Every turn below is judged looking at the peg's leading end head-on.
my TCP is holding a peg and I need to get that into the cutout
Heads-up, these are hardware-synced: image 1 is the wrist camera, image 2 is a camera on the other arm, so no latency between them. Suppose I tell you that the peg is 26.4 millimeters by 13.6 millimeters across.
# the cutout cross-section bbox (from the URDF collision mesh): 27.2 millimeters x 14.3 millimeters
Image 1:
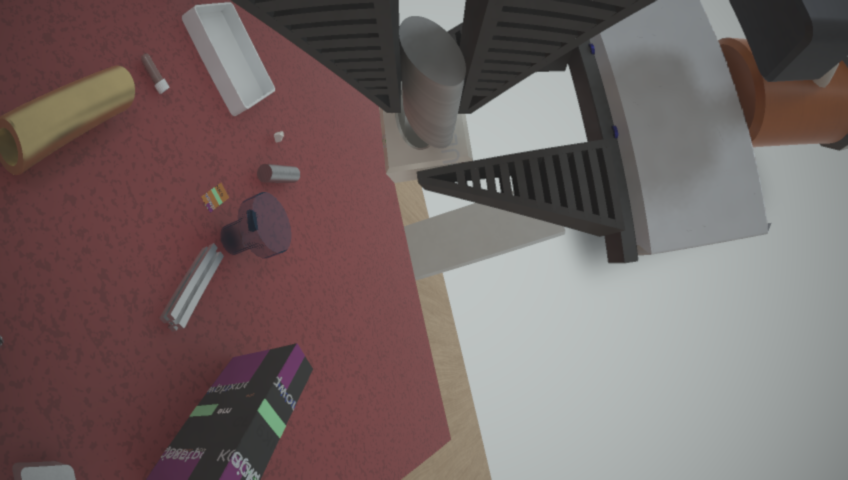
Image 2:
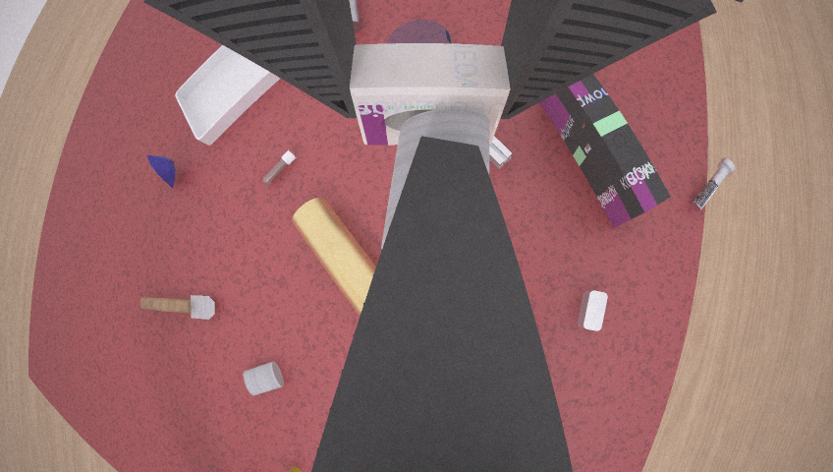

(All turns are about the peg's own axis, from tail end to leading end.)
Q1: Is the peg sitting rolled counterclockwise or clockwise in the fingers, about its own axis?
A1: clockwise
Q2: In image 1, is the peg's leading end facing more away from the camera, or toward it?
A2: away
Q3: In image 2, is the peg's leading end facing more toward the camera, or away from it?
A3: away
